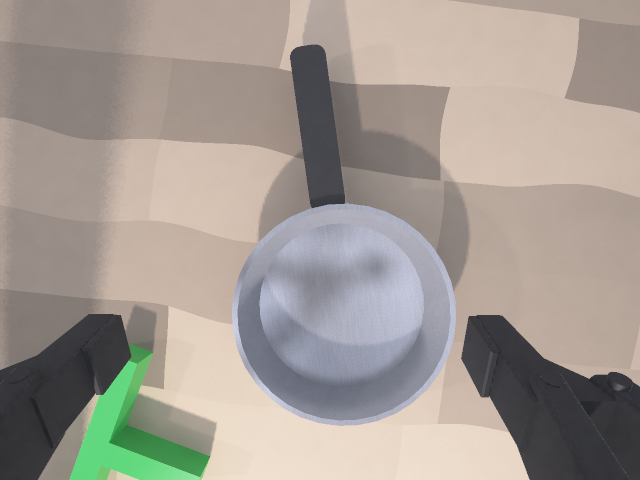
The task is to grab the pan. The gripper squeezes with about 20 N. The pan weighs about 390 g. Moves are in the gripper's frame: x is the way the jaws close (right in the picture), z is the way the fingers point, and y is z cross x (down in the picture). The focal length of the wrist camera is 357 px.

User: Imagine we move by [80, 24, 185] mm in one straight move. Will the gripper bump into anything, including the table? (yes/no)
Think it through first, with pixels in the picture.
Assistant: Path of the gripper's tip: [294, 336] to [412, 219]
Height above the table: 139 mm to -42 mm
After 128 mm, a finger hits the pan at [289, 229].
Answer: yes

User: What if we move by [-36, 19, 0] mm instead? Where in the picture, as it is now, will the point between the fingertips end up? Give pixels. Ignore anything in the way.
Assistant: [190, 381]

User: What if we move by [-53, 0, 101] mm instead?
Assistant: [216, 226]

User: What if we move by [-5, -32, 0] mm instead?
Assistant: [272, 241]

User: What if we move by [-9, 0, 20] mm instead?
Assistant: [275, 302]

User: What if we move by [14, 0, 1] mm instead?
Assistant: [337, 335]

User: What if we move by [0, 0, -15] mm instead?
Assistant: [290, 369]

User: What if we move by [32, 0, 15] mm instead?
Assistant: [387, 309]

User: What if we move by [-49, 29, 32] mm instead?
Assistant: [188, 345]
